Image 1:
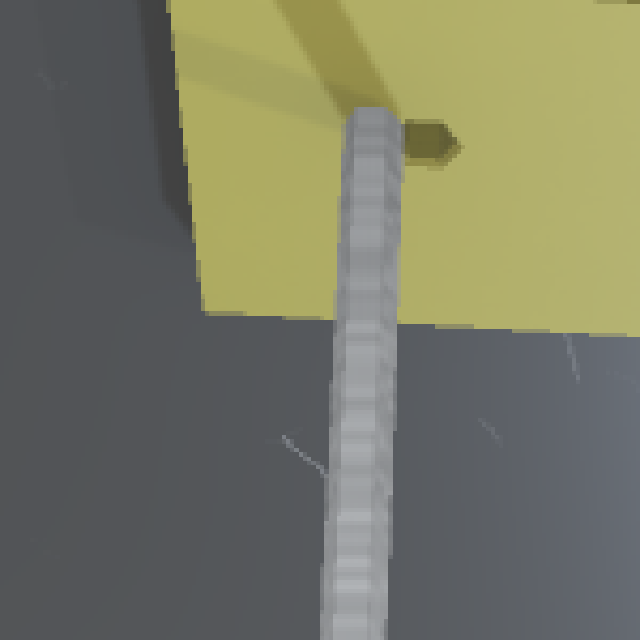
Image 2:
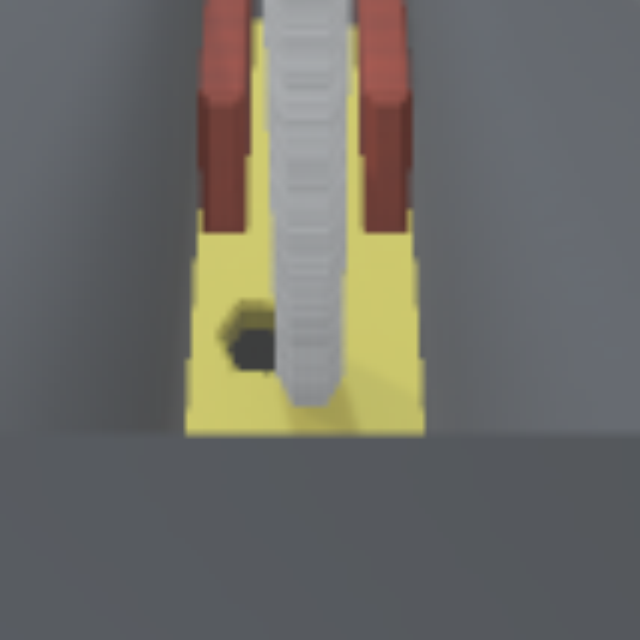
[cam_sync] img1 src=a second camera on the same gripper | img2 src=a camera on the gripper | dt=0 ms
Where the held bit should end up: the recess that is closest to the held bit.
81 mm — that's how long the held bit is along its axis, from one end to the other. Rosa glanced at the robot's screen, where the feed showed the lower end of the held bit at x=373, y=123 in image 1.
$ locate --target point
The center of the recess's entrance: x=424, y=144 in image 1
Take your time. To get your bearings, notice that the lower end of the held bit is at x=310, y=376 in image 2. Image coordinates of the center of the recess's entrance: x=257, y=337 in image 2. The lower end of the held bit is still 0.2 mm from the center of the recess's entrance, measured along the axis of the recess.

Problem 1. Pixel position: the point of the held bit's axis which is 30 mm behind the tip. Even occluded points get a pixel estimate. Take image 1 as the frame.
x=355, y=576
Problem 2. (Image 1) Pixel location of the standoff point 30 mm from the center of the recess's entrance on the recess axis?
x=407, y=598
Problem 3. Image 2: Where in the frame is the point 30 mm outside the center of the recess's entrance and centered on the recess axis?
x=251, y=119
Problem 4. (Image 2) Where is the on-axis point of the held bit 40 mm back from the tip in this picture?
x=307, y=93
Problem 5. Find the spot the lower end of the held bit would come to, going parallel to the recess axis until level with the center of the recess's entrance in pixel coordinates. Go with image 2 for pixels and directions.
x=310, y=377
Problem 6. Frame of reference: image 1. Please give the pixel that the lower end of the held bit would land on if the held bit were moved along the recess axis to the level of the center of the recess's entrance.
x=374, y=120
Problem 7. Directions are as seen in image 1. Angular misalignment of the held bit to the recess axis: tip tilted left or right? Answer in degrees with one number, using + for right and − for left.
0
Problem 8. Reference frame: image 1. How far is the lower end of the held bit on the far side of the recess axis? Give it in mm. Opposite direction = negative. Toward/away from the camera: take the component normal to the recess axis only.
-2
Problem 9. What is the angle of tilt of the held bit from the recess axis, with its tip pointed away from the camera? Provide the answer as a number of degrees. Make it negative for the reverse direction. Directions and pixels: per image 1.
1
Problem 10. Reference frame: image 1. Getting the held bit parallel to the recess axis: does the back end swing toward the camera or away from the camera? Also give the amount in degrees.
away, 1°
